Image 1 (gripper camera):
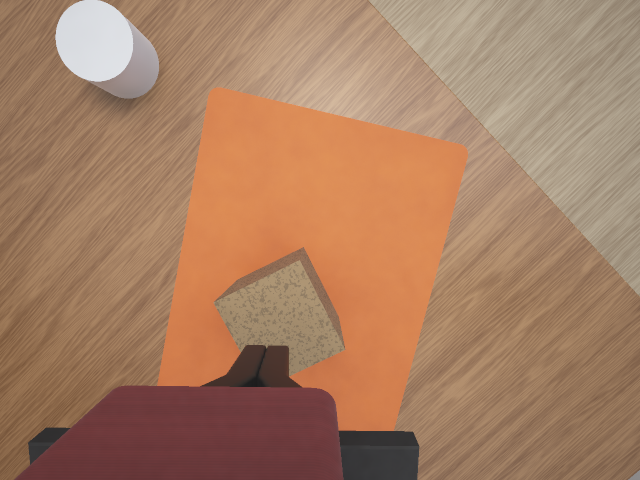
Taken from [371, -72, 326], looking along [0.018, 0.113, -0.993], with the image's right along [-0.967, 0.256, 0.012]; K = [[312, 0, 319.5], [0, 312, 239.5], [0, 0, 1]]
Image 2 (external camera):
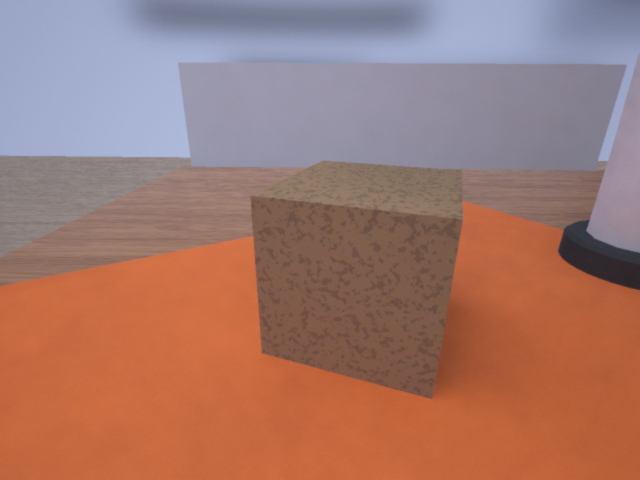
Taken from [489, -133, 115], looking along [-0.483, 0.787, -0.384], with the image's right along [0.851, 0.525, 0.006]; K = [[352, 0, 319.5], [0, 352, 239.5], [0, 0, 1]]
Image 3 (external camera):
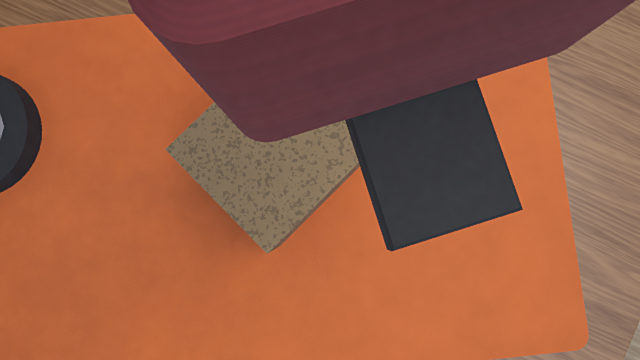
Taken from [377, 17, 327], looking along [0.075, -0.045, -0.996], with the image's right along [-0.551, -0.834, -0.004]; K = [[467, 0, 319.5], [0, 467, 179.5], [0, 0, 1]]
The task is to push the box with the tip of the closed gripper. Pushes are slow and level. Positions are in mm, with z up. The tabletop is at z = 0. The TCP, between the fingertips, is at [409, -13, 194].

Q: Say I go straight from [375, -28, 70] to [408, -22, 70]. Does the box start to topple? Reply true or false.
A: false
